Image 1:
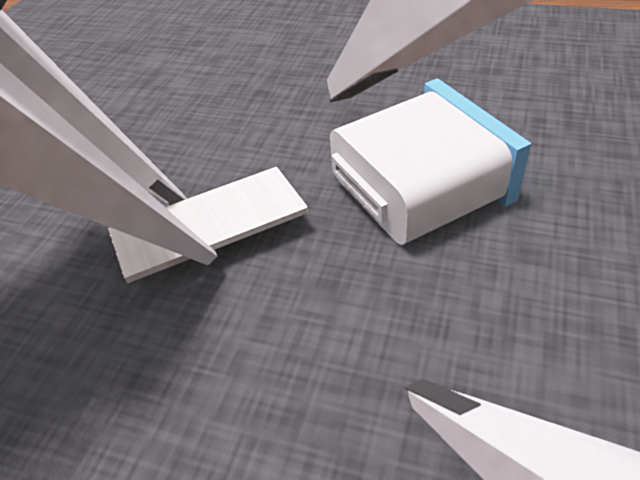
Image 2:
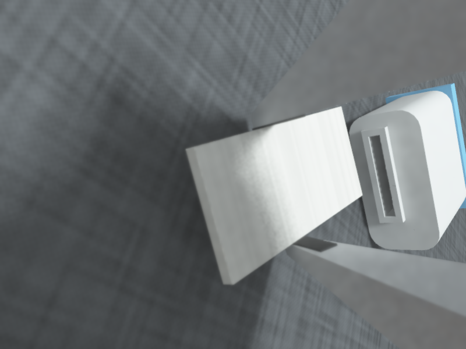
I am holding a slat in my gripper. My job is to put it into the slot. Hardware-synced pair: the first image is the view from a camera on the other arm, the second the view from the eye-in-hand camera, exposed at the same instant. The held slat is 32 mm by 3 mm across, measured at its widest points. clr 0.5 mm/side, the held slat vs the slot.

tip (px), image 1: (291, 188)
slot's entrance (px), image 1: (355, 188)
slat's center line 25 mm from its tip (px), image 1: (236, 209)
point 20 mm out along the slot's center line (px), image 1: (313, 206)
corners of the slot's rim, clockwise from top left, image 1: (334, 163), (377, 207), (377, 215), (335, 170)
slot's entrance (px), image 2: (382, 177)
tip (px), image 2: (348, 151)
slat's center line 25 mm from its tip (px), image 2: (314, 167)
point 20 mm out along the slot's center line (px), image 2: (362, 193)
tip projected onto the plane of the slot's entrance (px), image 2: (370, 138)
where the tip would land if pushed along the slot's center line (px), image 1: (335, 170)
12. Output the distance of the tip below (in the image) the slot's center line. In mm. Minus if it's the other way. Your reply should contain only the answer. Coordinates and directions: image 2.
-15
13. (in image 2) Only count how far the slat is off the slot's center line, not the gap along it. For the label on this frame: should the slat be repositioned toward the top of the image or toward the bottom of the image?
Bottom
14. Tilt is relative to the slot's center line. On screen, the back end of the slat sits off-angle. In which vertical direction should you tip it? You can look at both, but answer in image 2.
Down
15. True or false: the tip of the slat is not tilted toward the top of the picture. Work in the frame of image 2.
True
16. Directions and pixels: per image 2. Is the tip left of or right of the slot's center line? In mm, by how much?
6 mm left
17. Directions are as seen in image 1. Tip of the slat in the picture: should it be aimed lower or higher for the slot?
higher
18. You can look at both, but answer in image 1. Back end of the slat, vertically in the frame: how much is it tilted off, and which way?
2°, up
